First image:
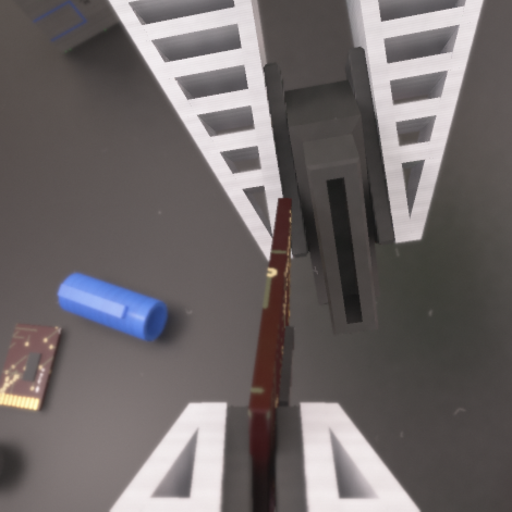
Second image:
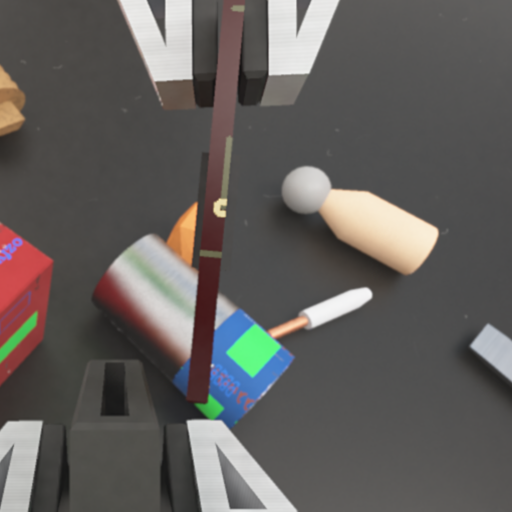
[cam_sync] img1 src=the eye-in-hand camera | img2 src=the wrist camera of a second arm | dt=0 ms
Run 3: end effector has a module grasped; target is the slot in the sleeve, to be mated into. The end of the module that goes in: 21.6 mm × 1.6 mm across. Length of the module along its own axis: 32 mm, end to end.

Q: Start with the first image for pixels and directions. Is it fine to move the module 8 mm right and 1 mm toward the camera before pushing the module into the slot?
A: Not yet. Tilt the module's rear end 6° right, pivoting on its leading end. Roll it 10° counterclockwise, as seen from its rear end. Then make that move, and slide it straight in.
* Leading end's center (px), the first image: (284, 270)
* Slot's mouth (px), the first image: (345, 255)
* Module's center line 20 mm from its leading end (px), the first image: (271, 391)
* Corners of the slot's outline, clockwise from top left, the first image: (326, 180), (344, 177), (362, 321), (346, 324)
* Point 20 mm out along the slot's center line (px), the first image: (369, 372)
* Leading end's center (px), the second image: (200, 377)
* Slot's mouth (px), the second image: (114, 383)
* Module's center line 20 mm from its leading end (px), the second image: (220, 162)
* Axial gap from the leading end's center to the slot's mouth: 0 mm
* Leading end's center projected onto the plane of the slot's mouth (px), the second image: (200, 382)
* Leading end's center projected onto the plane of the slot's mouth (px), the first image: (284, 269)

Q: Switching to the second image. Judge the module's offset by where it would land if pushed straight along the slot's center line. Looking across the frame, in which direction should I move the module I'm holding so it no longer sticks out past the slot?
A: To the left.

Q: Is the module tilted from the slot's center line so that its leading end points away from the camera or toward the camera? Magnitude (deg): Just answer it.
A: 1° toward
